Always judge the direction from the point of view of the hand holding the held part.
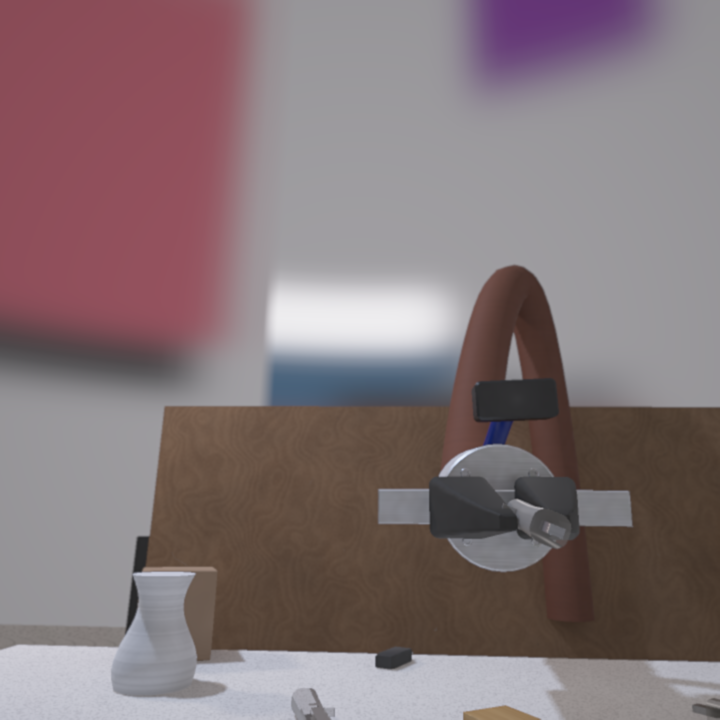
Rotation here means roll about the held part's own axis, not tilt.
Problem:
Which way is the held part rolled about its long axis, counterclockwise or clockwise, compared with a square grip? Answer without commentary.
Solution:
Counterclockwise
